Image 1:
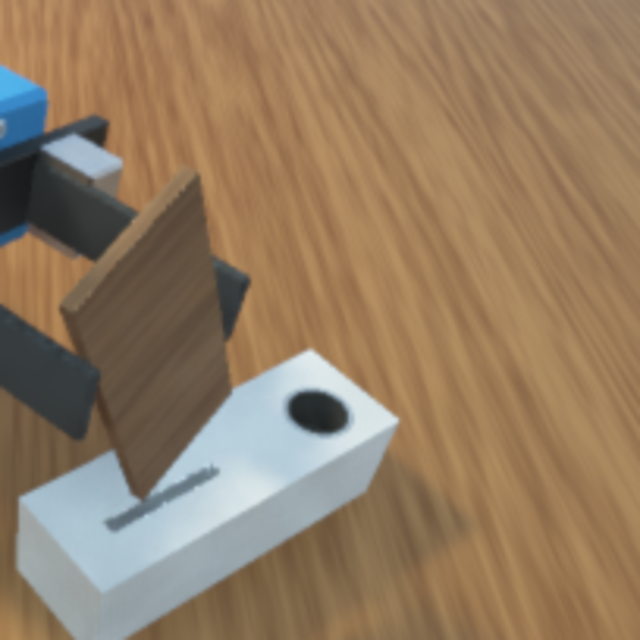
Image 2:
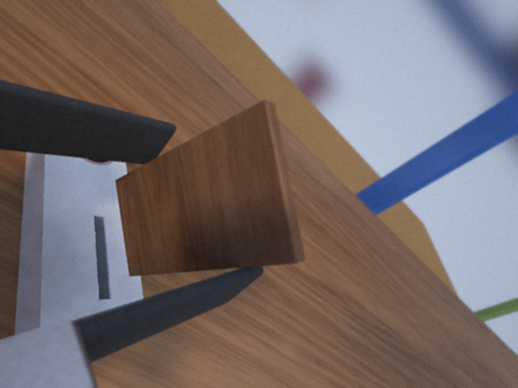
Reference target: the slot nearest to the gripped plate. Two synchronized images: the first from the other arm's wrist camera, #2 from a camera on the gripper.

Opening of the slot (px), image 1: (163, 496)
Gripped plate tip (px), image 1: (182, 443)
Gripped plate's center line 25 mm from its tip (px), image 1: (169, 391)
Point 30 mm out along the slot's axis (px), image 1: (180, 420)
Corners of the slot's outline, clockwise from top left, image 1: (103, 521), (211, 463), (221, 472), (113, 532)
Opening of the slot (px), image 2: (101, 254)
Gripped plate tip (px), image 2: (126, 227)
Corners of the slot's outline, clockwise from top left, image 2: (94, 215), (103, 216), (110, 298), (99, 299)
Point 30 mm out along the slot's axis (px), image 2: (135, 219)
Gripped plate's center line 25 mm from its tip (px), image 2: (160, 216)
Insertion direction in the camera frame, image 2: [-0.69, 0.53, 0.50]
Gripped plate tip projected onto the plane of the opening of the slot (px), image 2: (103, 251)
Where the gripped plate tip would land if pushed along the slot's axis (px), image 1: (170, 496)
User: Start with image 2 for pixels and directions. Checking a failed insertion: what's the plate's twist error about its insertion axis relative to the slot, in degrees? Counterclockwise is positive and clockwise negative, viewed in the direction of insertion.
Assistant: 12.5°
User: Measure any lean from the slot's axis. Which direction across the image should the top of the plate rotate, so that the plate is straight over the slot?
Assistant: Left
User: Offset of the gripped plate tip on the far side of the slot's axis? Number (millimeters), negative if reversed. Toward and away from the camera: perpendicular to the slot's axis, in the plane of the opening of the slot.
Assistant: +2
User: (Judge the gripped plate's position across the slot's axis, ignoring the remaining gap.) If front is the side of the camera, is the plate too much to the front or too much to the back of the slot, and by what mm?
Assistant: Too much to the back, 2 mm.
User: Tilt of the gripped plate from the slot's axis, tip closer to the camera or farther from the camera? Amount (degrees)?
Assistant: 16.2° farther
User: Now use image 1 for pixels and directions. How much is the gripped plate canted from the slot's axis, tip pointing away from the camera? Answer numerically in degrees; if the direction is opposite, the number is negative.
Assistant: +16.2
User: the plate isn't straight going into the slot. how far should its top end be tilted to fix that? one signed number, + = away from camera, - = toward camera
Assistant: +16.2°
